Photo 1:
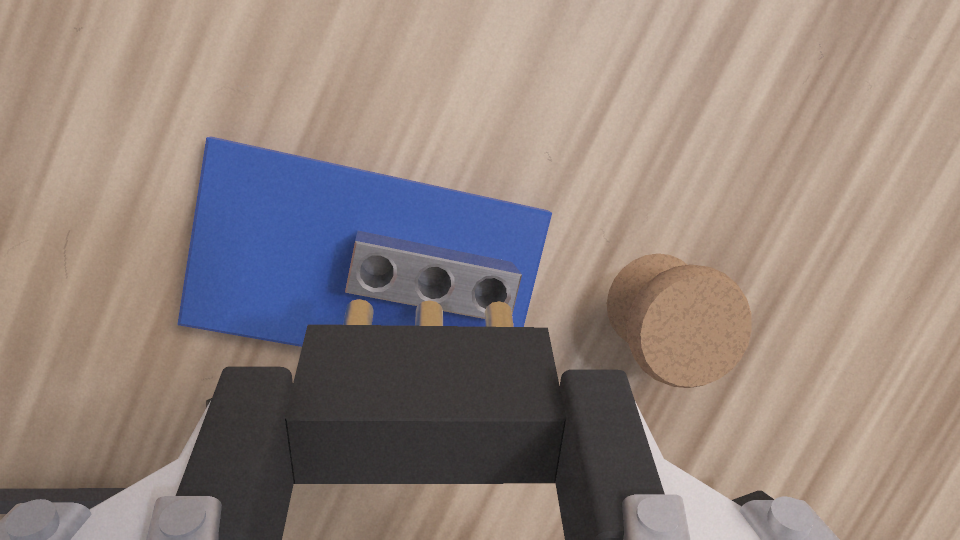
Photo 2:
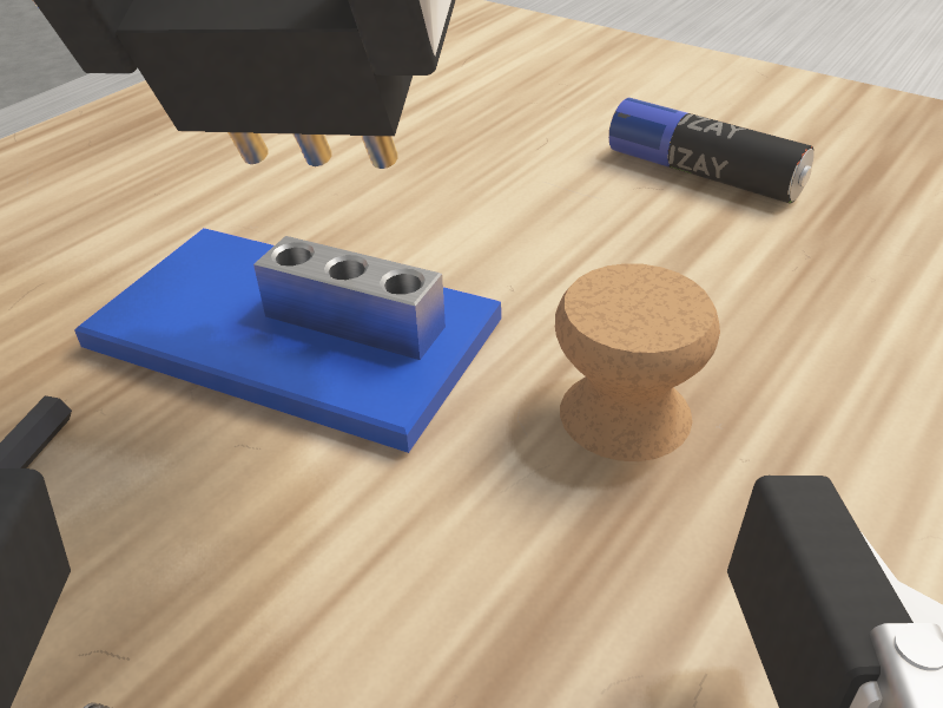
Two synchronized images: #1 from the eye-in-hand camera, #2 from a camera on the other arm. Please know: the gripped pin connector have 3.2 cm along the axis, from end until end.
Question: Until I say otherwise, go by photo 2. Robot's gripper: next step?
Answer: Tilt the gripped pin connector's tail end 12° right and 18° farther from the camera, pivoting on its leading end. Twist it 12° clockwise, as seen from its tail end. Move the gripped pin connector 1.9 mm right and 1.4 mm closer to the camera. Then push it straight in.
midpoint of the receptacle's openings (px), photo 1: (434, 283)
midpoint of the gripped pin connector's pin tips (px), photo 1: (429, 311)
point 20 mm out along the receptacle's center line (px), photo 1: (441, 310)
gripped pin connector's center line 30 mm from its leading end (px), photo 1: (426, 441)
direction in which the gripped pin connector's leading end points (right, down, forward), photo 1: [-0.05, -0.56, 0.83]
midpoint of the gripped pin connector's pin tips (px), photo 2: (318, 156)
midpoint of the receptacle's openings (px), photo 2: (346, 267)
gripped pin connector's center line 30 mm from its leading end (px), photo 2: (252, 11)
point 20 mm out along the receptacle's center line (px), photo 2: (332, 171)
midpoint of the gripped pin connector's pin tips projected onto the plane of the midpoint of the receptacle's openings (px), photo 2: (335, 264)
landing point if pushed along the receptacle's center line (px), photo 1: (423, 281)
